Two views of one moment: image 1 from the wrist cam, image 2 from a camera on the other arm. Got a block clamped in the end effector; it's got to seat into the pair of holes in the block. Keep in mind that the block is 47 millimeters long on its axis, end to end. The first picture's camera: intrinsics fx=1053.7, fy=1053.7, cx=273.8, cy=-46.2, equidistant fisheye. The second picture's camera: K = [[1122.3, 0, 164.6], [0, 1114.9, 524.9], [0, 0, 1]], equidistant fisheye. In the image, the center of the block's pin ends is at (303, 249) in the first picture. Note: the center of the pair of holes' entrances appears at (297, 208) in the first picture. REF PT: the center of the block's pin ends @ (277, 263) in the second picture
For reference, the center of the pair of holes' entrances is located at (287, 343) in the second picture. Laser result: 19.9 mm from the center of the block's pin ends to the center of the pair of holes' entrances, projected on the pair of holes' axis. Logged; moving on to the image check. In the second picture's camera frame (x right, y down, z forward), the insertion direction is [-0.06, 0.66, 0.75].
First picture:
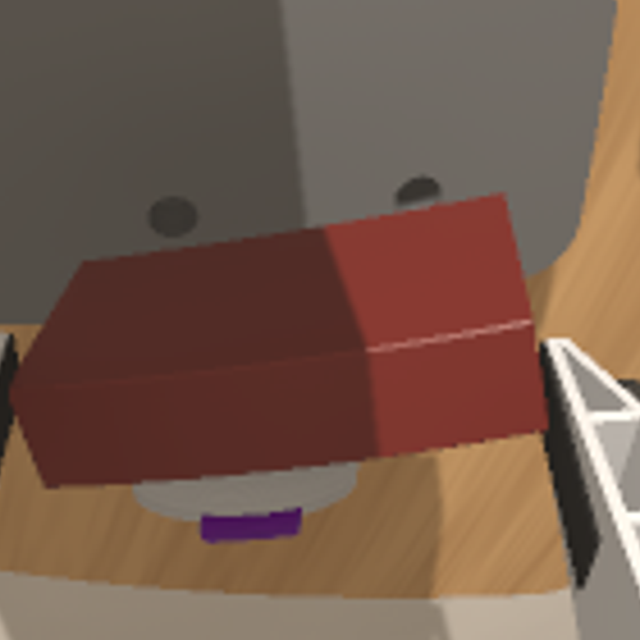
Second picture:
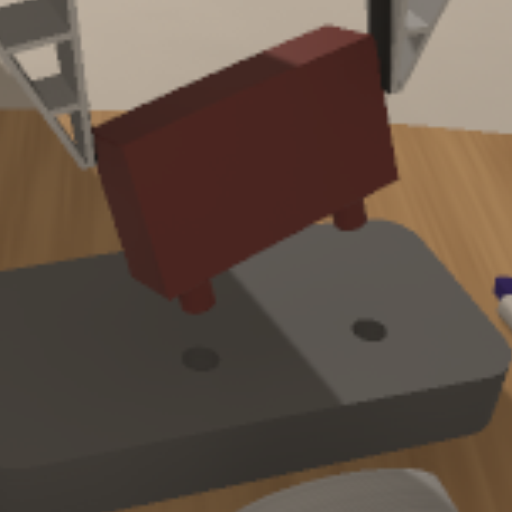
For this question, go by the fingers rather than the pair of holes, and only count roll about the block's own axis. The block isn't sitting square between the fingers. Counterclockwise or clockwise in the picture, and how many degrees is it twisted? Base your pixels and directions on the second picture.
Counterclockwise, 14°
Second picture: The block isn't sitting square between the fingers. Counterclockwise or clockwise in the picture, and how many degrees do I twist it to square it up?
Clockwise, 14°
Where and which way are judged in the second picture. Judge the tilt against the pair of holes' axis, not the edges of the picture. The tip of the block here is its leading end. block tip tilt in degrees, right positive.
18
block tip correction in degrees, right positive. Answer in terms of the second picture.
-18
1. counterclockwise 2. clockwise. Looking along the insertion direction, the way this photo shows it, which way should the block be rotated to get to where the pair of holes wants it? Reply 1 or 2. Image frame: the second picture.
2
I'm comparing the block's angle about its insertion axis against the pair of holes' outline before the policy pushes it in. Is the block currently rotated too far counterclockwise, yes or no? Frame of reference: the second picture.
Yes.
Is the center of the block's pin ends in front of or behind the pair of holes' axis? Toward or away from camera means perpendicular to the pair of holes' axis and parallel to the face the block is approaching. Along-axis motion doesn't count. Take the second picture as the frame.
behind
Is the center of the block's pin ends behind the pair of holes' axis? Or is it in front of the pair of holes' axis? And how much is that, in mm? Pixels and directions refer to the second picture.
4.4 mm behind
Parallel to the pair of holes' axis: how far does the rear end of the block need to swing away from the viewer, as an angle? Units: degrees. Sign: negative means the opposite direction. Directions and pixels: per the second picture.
-3
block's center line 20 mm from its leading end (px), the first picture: (291, 311)
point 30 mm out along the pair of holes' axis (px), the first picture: (329, 318)
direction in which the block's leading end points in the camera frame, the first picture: [0.11, -0.18, 0.98]
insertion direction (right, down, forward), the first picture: [-0.15, -0.37, 0.92]
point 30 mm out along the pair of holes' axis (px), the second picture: (305, 241)
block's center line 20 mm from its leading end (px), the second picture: (260, 187)
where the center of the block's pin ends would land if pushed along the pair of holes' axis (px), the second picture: (267, 329)
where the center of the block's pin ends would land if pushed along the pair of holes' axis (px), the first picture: (284, 179)
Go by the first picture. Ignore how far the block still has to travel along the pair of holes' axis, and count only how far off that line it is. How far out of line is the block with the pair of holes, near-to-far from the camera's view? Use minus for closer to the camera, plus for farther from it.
-6.8 mm
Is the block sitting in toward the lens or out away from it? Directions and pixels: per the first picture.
in
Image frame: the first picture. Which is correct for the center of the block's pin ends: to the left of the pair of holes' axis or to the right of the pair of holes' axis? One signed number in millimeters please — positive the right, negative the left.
-1.0
